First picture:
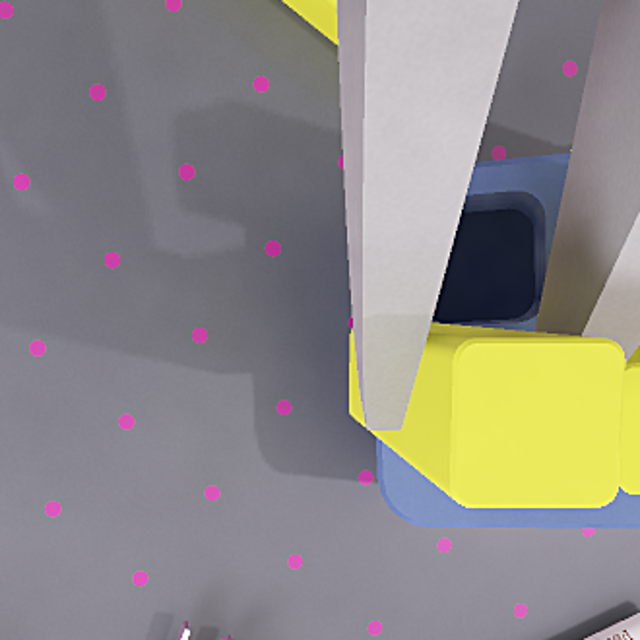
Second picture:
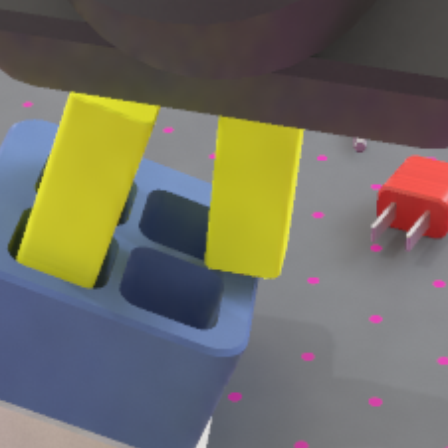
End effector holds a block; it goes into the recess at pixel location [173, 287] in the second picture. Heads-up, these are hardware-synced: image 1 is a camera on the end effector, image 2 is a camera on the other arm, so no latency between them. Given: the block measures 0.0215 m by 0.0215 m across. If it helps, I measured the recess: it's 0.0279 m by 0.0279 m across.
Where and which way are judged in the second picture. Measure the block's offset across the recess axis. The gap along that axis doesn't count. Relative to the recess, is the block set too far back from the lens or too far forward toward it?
Too far back from the lens, 25 mm.
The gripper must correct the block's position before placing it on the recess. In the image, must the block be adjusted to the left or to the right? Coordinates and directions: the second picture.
To the left
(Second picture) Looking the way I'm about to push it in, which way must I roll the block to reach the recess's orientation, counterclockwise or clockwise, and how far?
Counterclockwise, 3.4°.
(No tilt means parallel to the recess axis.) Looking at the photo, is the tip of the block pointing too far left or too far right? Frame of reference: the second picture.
It's pointing too far right.
